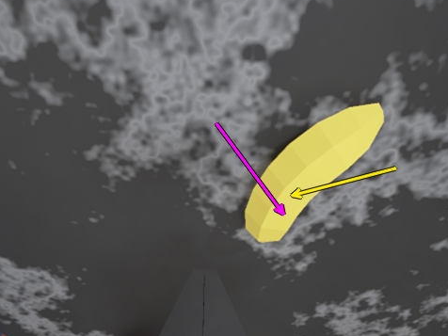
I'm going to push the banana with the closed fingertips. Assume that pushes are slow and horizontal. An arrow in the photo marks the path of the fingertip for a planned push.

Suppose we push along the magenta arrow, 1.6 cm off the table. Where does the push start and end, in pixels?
From (216, 124) to (283, 213)

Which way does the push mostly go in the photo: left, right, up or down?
down

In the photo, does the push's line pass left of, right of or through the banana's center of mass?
Left of it

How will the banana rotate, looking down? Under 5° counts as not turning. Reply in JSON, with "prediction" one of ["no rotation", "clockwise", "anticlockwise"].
{"prediction": "anticlockwise"}
